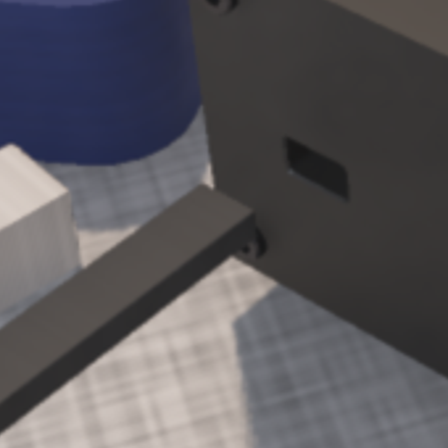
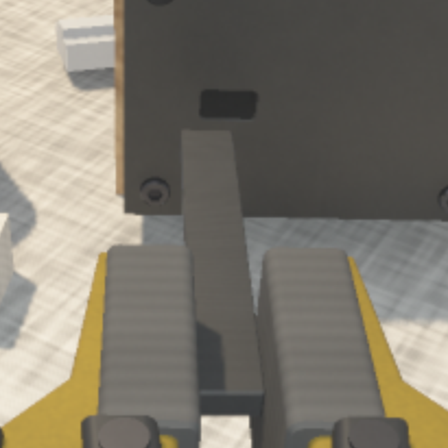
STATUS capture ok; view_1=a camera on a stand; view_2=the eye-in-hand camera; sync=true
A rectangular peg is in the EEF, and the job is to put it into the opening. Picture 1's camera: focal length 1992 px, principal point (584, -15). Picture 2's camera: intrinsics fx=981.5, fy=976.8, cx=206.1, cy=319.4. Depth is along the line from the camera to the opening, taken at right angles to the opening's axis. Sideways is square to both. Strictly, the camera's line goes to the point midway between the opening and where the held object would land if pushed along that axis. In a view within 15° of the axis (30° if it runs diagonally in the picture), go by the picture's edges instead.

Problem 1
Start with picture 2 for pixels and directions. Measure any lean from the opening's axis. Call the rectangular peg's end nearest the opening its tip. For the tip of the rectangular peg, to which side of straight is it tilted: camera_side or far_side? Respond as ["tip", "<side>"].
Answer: ["tip", "far_side"]
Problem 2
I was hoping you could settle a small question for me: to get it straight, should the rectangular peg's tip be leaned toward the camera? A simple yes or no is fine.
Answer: Yes
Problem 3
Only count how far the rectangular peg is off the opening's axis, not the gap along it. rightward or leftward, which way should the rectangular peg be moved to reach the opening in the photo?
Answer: rightward
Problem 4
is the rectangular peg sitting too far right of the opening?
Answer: no
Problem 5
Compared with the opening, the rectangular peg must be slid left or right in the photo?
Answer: Right
